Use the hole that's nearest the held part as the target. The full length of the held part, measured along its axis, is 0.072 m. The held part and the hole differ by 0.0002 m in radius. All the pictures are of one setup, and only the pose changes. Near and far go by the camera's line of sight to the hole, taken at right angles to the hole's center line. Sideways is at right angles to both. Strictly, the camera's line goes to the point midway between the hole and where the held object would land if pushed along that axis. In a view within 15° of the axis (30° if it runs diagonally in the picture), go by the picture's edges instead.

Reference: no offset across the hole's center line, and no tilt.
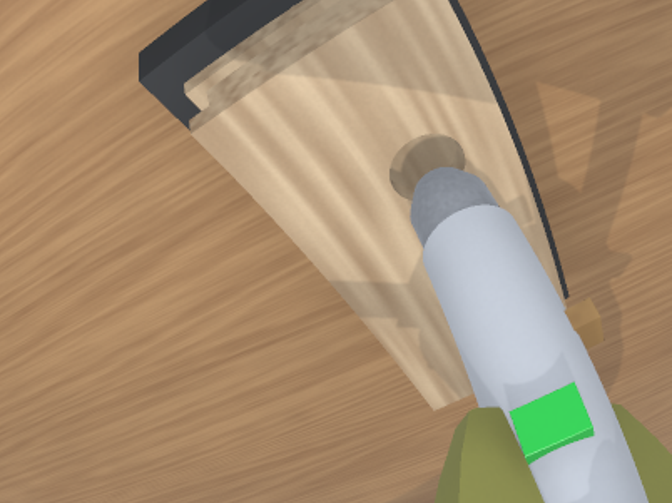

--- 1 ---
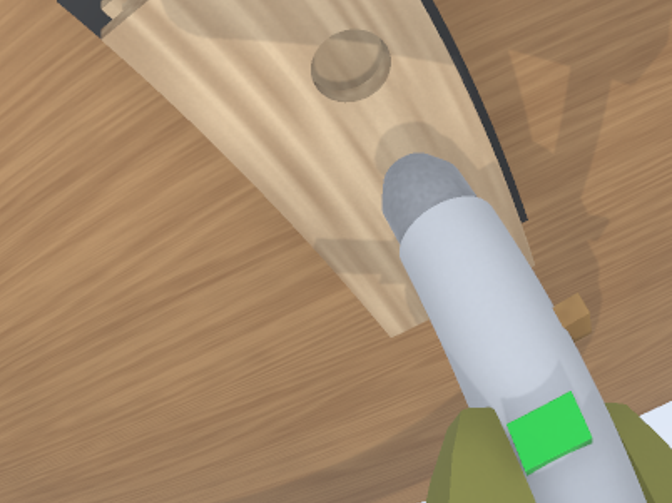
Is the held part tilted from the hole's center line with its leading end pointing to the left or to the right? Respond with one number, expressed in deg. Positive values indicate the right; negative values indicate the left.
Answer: -3
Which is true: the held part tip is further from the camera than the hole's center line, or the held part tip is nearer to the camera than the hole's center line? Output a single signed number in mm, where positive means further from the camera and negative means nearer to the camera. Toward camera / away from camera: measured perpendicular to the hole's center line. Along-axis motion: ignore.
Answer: 12
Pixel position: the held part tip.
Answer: (410, 176)
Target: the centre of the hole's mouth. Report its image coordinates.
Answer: (351, 66)

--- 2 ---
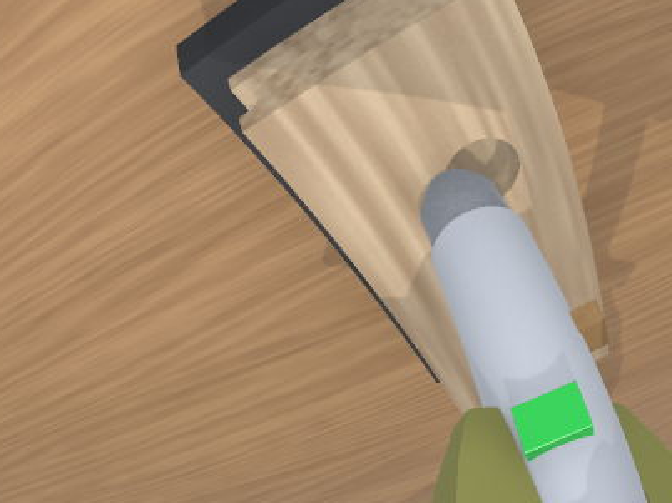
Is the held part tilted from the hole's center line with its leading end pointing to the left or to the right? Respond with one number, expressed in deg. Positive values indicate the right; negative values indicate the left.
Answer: 2
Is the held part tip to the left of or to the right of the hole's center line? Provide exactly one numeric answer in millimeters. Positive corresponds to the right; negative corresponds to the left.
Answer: -7
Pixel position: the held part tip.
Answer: (452, 192)
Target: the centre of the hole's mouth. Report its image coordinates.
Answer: (482, 174)

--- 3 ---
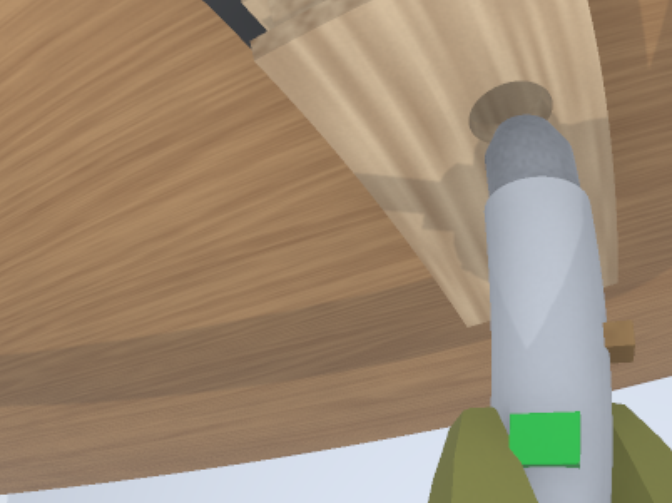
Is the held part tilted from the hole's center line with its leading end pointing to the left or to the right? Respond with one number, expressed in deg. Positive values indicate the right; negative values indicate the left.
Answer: 11
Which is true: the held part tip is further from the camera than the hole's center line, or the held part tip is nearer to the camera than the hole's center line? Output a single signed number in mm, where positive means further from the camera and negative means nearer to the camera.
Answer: 2
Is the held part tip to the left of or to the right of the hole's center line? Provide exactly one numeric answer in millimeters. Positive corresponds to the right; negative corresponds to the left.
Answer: 1
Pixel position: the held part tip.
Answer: (524, 135)
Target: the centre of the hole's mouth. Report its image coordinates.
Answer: (511, 114)

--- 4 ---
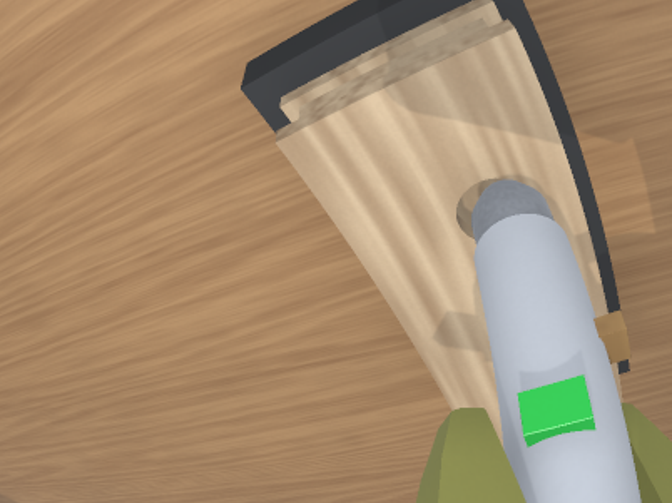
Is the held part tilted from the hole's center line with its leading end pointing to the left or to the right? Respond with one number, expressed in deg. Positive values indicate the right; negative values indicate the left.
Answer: 0
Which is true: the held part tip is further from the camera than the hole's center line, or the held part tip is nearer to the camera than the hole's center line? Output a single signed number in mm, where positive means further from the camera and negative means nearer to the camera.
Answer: -4
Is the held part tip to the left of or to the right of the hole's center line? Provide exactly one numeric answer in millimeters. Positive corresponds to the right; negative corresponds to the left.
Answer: 3
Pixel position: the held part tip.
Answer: (505, 203)
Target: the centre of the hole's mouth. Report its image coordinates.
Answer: (493, 211)

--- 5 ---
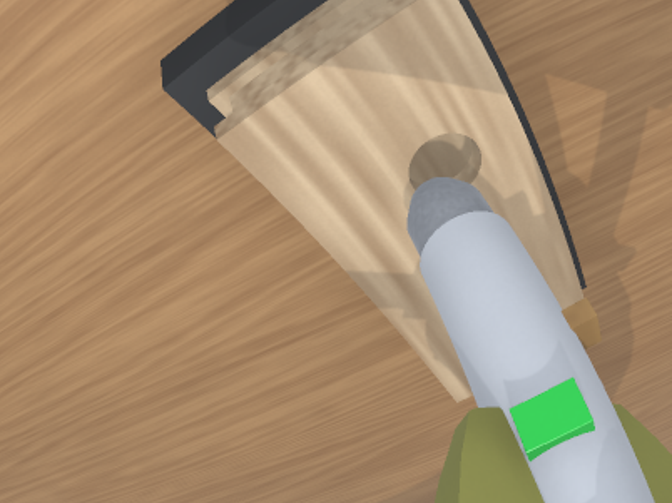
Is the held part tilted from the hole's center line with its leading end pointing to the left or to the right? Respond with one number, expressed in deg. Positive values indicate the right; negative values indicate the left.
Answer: -2
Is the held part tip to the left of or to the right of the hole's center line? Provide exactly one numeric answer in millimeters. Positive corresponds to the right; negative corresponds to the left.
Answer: -5
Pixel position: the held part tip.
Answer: (436, 200)
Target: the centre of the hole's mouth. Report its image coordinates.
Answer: (445, 167)

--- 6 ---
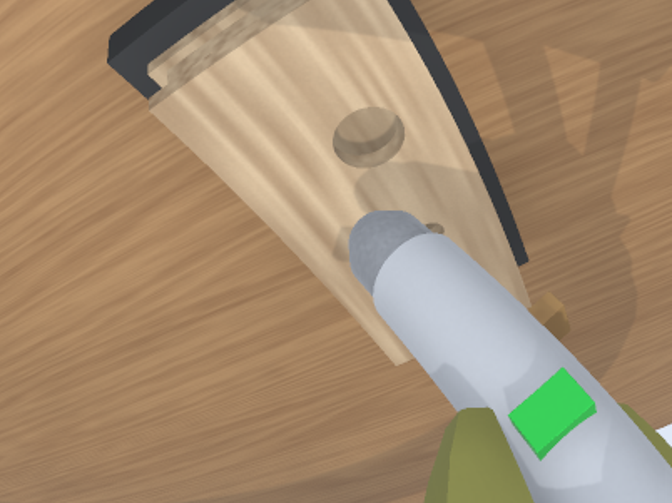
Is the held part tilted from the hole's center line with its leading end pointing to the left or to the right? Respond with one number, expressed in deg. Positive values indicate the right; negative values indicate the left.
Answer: -19
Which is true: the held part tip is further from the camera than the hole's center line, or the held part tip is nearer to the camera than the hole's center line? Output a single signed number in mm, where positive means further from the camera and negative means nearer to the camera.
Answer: 2
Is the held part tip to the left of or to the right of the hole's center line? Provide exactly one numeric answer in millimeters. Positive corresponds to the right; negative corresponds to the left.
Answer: -7
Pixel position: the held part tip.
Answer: (373, 236)
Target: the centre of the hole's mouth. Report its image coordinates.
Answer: (369, 138)

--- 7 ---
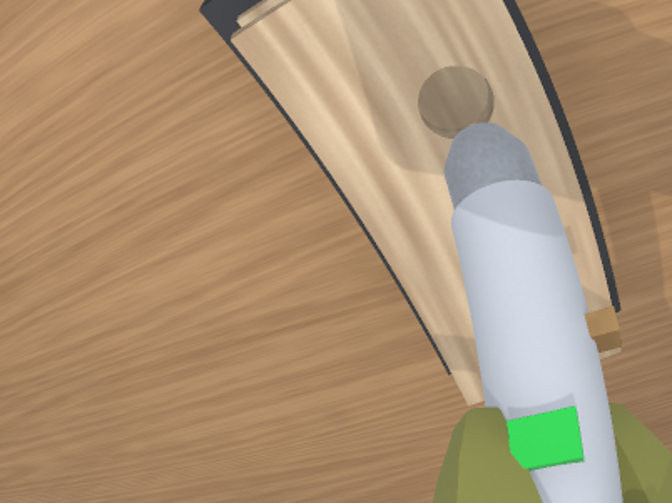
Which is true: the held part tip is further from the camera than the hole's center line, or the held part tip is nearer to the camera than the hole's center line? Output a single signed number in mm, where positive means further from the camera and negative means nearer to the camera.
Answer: 0
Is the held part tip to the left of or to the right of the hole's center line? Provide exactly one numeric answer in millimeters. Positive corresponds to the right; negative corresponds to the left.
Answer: 0
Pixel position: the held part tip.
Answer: (480, 144)
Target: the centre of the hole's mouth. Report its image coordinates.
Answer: (456, 103)
